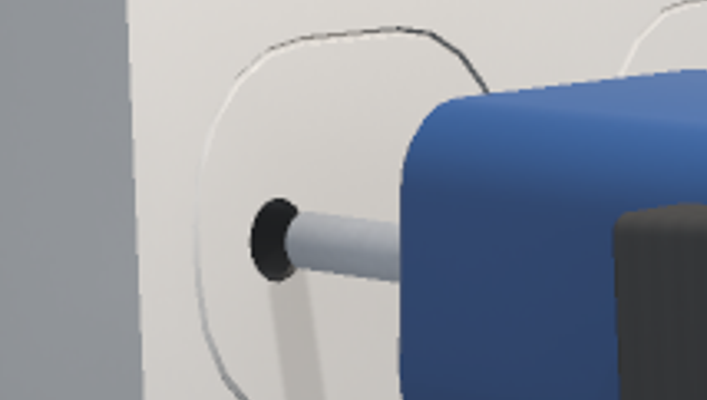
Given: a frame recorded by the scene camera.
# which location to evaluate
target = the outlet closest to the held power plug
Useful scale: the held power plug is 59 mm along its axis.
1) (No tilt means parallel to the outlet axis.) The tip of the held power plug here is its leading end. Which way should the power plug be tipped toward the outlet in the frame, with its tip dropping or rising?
dropping
